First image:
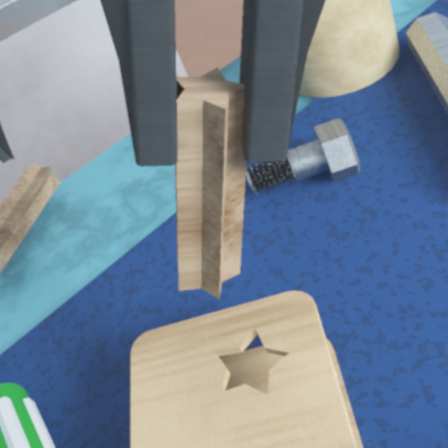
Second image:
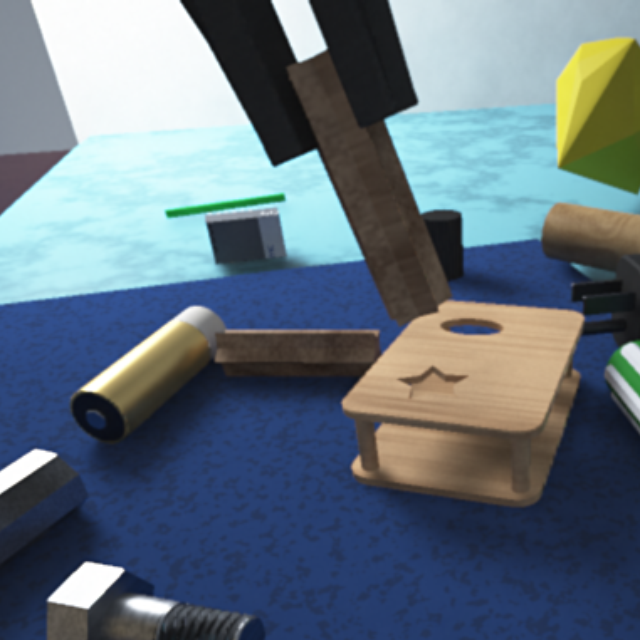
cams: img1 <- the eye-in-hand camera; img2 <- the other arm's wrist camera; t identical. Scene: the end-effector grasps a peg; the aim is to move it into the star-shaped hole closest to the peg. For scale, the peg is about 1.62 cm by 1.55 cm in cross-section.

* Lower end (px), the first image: [205, 274]
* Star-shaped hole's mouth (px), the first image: [249, 363]
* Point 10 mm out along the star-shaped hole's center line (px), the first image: [237, 340]
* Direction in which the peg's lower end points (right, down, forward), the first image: [0.05, 0.80, 0.60]
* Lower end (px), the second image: [420, 311]
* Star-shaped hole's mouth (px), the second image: [432, 382]
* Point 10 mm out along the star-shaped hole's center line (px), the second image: [430, 348]
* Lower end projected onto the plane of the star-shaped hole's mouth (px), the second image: [427, 402]
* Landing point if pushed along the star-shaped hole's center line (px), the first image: [235, 332]

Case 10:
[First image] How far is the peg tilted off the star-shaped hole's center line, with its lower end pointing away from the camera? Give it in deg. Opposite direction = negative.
6

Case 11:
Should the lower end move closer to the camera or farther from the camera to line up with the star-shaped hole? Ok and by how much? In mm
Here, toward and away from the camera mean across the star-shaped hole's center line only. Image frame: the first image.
10.8 mm closer

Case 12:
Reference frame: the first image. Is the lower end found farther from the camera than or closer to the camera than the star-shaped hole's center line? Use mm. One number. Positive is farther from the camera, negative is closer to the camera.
10.8

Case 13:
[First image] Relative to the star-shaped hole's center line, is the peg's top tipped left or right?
Right
